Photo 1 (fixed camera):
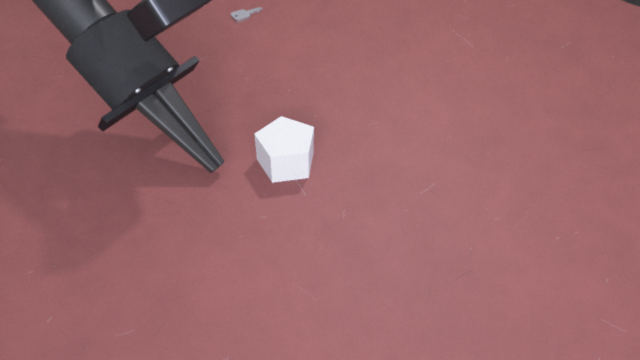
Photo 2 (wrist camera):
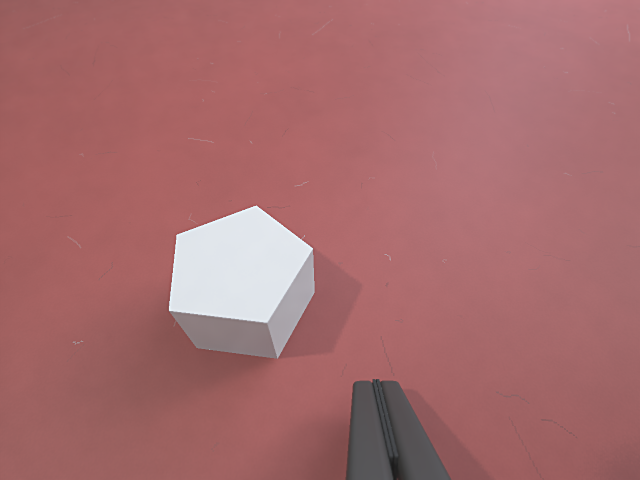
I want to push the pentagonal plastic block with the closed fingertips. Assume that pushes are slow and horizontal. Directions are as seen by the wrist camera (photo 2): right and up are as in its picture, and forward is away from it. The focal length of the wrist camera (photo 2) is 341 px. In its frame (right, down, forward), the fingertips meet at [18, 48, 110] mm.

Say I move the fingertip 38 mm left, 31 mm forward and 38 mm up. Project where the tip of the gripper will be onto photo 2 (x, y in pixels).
[270, 263]

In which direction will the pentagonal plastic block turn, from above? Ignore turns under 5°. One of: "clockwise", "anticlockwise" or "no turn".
anticlockwise
